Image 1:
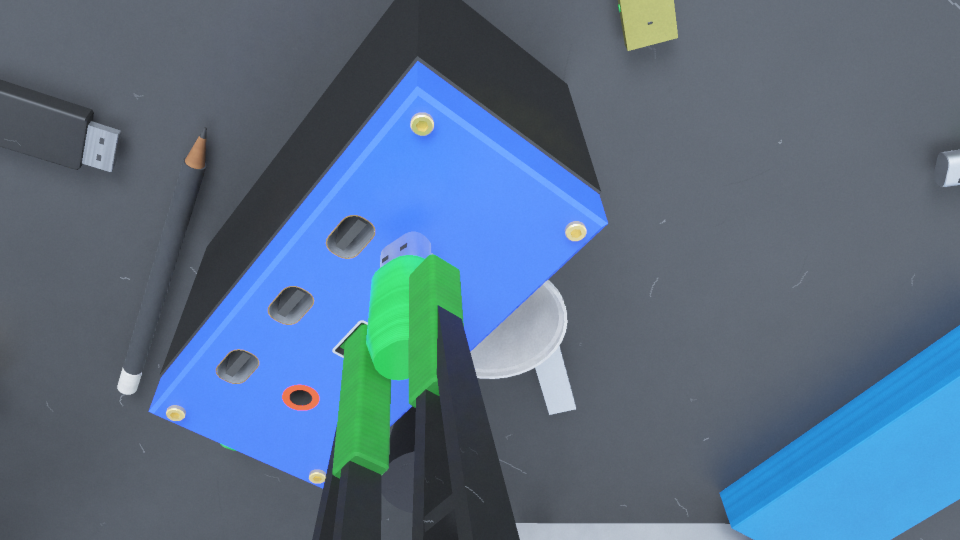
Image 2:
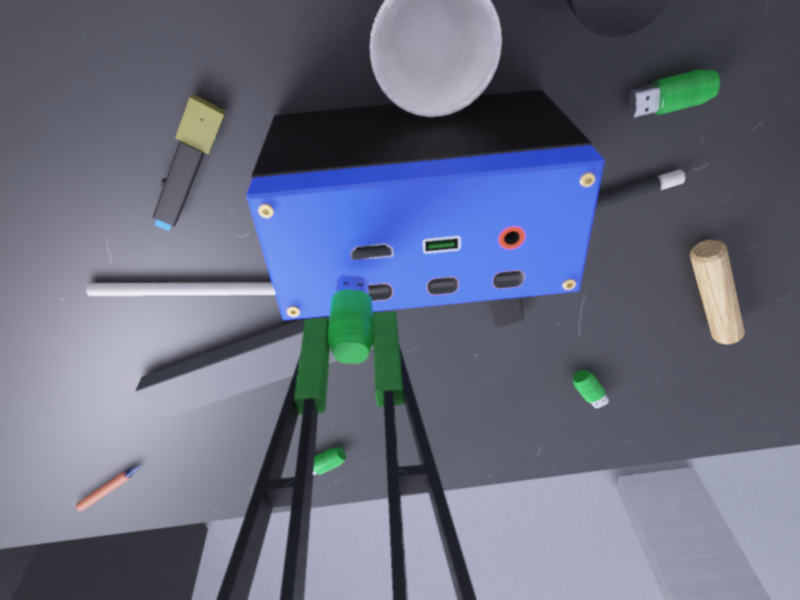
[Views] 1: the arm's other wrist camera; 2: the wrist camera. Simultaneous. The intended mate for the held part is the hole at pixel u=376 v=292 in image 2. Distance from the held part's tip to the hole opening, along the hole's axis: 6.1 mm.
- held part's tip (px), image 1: [406, 250]
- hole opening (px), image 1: [350, 237]
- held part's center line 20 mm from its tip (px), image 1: [403, 308]
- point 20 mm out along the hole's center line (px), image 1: [343, 292]
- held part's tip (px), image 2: [351, 284]
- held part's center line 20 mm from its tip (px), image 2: [351, 320]
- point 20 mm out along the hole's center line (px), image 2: [378, 327]
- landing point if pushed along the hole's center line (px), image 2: [352, 274]
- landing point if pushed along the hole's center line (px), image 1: [406, 235]

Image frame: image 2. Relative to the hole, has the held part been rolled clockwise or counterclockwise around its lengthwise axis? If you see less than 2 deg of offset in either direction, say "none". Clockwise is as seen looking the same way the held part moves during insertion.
clockwise

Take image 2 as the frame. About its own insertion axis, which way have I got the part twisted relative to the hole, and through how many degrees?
Clockwise, through 14 degrees.

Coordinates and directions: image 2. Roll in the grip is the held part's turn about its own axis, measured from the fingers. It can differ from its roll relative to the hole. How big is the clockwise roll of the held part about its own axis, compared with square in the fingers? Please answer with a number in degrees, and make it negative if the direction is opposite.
14

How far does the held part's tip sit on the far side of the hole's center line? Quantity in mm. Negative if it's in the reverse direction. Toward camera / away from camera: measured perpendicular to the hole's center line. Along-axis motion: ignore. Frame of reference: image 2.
-8.8

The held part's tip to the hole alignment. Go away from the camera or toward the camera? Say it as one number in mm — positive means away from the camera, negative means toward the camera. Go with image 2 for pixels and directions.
8.8

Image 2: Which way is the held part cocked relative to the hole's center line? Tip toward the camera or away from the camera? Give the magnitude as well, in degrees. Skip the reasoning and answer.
0 deg
